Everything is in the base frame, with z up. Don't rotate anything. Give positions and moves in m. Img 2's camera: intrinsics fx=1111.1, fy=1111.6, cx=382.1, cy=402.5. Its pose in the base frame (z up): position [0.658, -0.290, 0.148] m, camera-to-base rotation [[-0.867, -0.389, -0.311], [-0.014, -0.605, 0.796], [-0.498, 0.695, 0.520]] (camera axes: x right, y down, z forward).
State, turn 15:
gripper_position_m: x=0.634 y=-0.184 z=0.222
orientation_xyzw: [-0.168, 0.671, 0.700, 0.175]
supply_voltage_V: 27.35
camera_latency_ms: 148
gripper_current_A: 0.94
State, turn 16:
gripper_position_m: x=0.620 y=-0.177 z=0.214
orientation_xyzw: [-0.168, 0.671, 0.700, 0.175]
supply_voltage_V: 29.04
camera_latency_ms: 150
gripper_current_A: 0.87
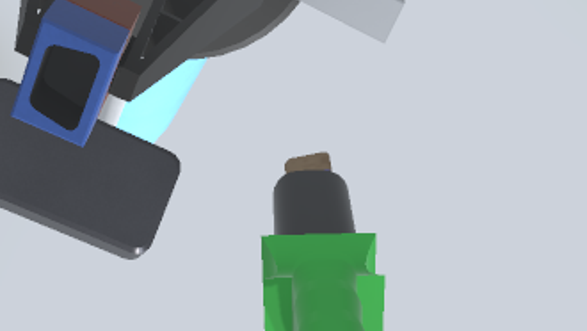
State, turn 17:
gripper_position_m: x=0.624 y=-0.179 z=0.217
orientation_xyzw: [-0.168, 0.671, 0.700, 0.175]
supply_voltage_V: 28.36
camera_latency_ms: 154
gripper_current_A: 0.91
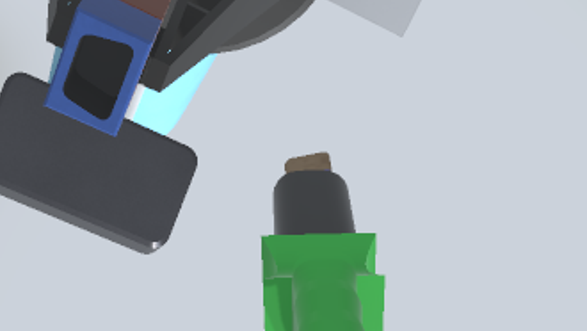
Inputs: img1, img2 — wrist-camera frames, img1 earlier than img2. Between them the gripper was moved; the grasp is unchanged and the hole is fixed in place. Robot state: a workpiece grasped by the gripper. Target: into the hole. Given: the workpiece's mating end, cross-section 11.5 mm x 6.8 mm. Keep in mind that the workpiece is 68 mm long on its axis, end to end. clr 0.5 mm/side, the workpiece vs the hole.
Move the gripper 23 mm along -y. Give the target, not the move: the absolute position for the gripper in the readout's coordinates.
x=0.624 y=-0.202 z=0.217

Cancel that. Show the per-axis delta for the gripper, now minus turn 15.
x=-0.010 y=0.005 z=-0.005

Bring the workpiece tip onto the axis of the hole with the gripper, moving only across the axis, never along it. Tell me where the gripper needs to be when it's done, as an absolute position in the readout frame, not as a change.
x=0.658 y=-0.179 z=0.218
